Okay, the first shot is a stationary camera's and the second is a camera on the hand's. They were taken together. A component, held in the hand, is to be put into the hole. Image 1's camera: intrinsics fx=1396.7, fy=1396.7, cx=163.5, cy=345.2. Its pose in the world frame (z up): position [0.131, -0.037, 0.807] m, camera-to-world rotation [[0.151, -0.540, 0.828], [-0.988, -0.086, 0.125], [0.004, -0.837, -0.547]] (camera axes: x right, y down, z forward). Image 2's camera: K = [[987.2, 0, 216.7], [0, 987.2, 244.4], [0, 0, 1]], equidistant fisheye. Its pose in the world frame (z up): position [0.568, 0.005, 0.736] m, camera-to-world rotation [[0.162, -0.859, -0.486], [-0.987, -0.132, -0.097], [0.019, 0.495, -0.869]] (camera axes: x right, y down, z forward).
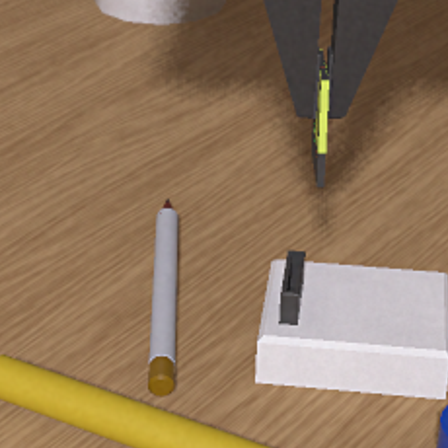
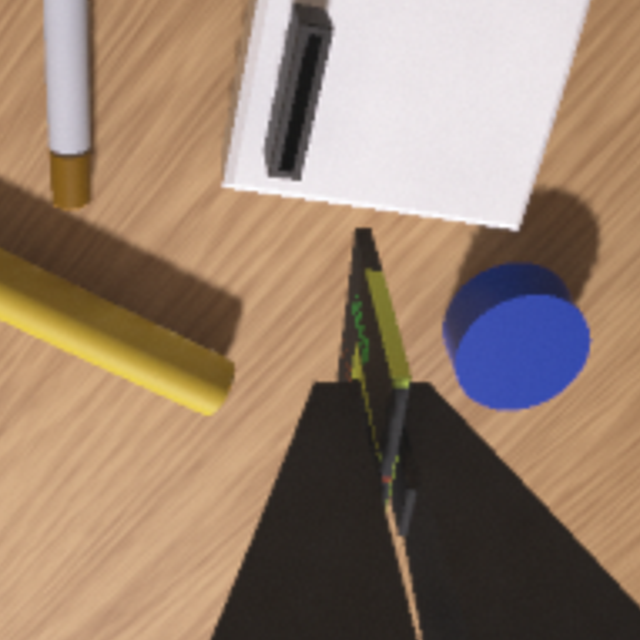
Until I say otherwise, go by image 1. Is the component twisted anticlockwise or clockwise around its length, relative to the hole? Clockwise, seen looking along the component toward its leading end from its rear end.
Anticlockwise

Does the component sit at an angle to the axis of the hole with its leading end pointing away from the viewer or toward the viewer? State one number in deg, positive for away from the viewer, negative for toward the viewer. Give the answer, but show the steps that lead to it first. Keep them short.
Leading end at [317, 169]
30 mm back along its center line: [321, 71]
If it were straight, that would be at [324, 72]
The difference has a component of 0.5 px away from the viewer
At about 1.36 px/mm, that's 0.5 / 1.36 = 0.4 mm
Its rear end leans asin(0.4 / 30) = 1° that way, so its leading end points toward the viewer
So: -1

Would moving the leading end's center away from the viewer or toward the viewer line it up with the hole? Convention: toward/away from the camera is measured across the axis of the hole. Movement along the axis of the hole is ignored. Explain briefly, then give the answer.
Image 1: leading end at [317, 169], hole at [293, 271]
Image 2: leading end at [353, 307], hole at [300, 104]
Let g be the gap along the axis, d the offset away from image 1's camera, and s the offset to the right in image 1
s ≈ 5.2 mm
In image 1 it looks 29.9 mm out along the axis: 0.87 g + 0.5 d = 29.9
In image 2 it looks 27.5 mm out along the axis: 0.38 g - 0.85 d + 0.36 s = 27.5
Solving: g = 41.1 mm, d = -11.8 mm
So: Away

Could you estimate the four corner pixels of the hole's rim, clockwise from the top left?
[292, 252], [300, 253], [294, 291], [286, 291]

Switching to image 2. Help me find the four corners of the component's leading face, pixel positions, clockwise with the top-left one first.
[354, 226], [370, 227], [351, 380], [336, 379]

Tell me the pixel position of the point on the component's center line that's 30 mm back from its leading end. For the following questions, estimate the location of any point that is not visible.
[383, 456]

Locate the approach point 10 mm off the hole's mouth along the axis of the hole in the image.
[306, 128]

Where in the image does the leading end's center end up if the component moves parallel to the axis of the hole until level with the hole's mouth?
[319, 172]

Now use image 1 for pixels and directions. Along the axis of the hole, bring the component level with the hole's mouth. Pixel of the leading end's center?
[309, 291]

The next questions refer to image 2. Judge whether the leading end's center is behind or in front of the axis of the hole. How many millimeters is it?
Behind, 12.8 mm
